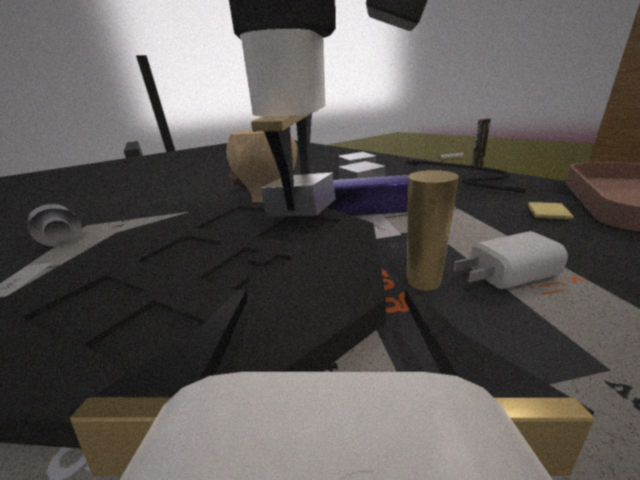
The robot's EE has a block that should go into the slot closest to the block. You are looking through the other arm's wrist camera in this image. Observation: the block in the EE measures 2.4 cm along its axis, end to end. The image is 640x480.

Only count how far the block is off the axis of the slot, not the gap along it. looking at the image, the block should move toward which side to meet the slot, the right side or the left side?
the left side

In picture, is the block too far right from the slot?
Yes

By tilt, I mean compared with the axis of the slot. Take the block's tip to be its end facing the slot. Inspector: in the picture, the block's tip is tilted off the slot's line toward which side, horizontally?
Right

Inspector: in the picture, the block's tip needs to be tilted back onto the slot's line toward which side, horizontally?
Left

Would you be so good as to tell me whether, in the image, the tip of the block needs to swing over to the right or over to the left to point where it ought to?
It needs to swing 2° over to the left.

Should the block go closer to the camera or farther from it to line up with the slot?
Closer

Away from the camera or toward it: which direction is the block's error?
Away from the camera.

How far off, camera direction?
18 mm too far from the camera.

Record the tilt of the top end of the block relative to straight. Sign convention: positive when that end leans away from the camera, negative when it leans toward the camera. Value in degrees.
4°

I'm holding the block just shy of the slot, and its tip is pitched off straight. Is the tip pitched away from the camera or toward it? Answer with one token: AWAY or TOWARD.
TOWARD
